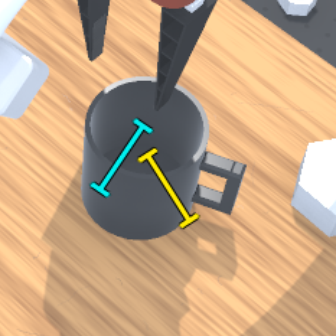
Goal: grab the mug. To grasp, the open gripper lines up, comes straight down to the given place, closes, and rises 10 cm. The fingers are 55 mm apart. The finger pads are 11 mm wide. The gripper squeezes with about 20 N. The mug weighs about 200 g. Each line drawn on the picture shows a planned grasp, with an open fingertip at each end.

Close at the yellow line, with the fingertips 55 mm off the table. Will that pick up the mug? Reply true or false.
true
